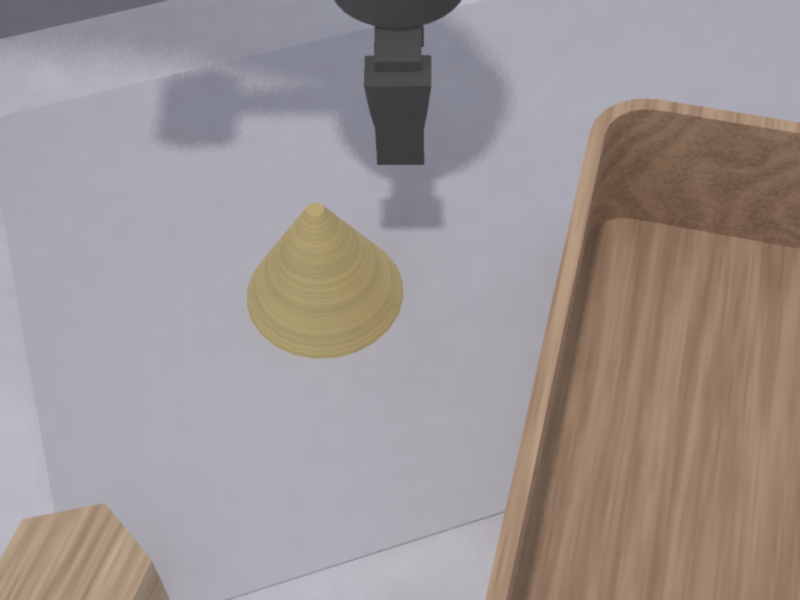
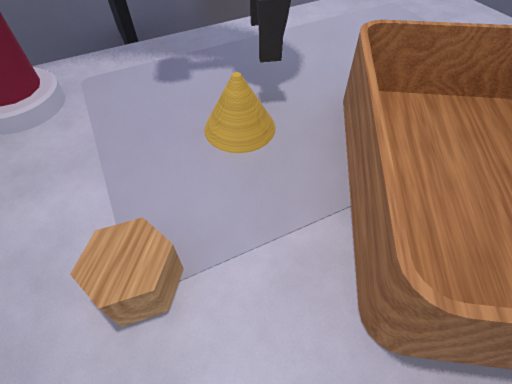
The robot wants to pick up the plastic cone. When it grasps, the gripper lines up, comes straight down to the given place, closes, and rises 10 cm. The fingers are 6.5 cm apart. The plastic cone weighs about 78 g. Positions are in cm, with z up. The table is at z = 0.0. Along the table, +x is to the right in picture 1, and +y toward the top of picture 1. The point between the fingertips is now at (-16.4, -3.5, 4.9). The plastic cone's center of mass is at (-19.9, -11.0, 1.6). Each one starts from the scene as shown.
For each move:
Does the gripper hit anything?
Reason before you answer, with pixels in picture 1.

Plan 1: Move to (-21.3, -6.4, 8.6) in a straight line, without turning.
Path of the gripper's tip: (401, 96) to (282, 81)
Height above the table: 4.9 cm to 8.6 cm
Nothing is in the way.
Answer: No.

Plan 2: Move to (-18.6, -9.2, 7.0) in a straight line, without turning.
Path of the gripper's tip: (401, 96) to (348, 158)
Height above the table: 4.9 cm to 7.0 cm
Nothing is in the way.
Answer: No.

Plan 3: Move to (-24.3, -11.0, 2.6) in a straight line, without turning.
Path of the gripper's tip: (401, 96) to (222, 257)
Height above the table: 4.9 cm to 2.6 cm
After 3.1 cm, a finger hits the plastic cone at (325, 212).
Answer: Yes.

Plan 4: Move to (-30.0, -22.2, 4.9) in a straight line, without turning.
Path of the gripper's tip: (401, 96) to (29, 464)
Height above the table: 4.9 cm to 4.9 cm
After 3.3 cm, a finger hits the plastic cone at (331, 212).
Answer: Yes.

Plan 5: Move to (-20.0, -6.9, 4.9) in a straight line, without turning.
Path of the gripper's tip: (401, 96) to (319, 153)
Height above the table: 4.9 cm to 4.9 cm
After 3.5 cm, a finger hits the plastic cone at (319, 208).
Answer: Yes.
